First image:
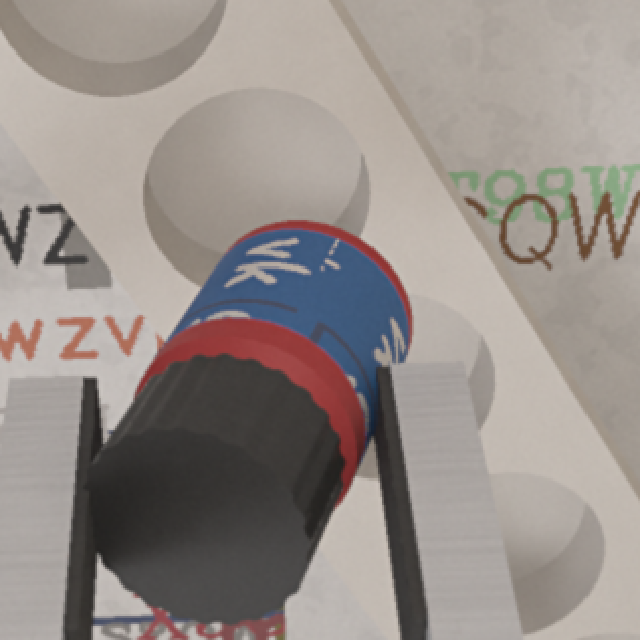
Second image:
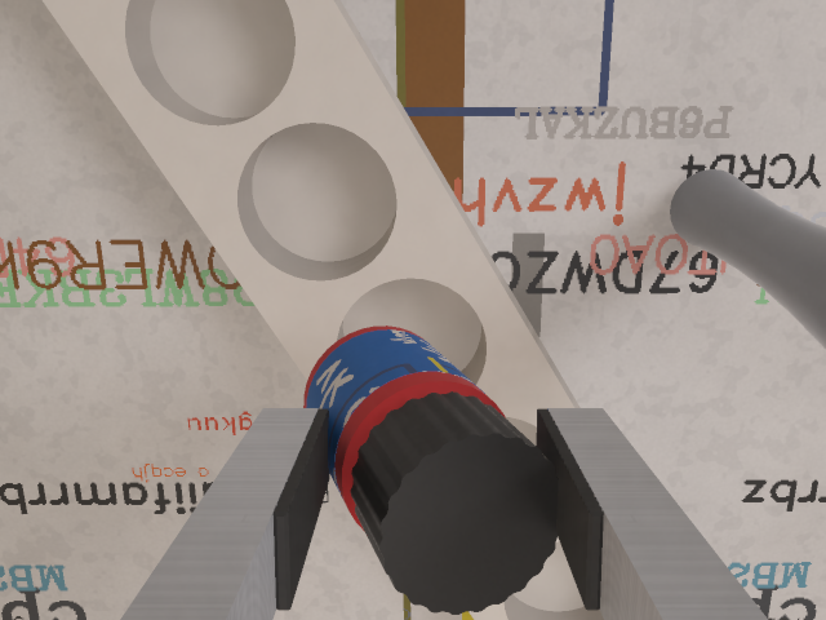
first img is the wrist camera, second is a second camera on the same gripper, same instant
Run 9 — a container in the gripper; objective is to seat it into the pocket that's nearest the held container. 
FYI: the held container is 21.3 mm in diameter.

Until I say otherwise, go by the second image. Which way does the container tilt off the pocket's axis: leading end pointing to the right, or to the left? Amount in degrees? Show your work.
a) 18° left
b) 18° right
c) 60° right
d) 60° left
Leading end at (373, 392)
30 mm back along its center line: (444, 484)
If it were straight, that would be at (359, 504)
The difference has a component of 83.1 px to the right
At about 8.98 px/mm, that's 83.1 / 8.98 = 9.3 mm
Its back end leans asin(9.3 / 30) = 18° that way, so its leading end points to the left
Final answer: a
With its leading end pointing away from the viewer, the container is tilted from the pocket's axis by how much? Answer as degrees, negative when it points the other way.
5
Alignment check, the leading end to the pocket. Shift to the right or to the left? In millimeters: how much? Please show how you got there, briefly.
Leading end at (373, 392), pocket at (411, 350)
Gap along the axis ≈ 23.4 mm
Pushed straight in, it lands at (381, 336)
Its miss has a component of 31.5 px to the left
Scale that way ≈ 5.8 px/mm
Offset = 31.5 / 5.8 = 5.4 mm
Final answer: 5.4 mm right
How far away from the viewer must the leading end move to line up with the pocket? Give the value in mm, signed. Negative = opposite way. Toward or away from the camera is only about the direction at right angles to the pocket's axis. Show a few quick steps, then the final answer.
The second image: leading end at (373, 392), pocket at (411, 350)
The first image: leading end at (314, 306), pocket at (257, 197)
Let g be the gap along the axis, d the offset away from the second image's camera, and s the offset to the right in the second image
s ≈ -5.4 mm
In the second image it looks 6.3 mm out along the axis: 0.36 g + 0.93 d + 0.05 s = 6.3
In the first image it looks 11.4 mm out along the axis: 0.38 g - 0.92 d - 0.11 s = 11.4
Solving: g = 23.5 mm, d = -2.0 mm
Final answer: 2.0
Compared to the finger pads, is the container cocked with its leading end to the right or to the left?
left
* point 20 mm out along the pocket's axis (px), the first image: (262, 271)
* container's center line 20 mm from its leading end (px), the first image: (259, 408)
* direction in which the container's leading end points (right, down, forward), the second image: [-0.31, -0.26, 0.91]
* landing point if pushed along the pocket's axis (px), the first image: (303, 216)
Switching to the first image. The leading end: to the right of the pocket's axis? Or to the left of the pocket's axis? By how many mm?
5.0 mm right
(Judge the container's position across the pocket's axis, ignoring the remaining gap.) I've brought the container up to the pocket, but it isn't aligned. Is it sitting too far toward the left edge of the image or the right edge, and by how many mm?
The right edge, 5.0 mm
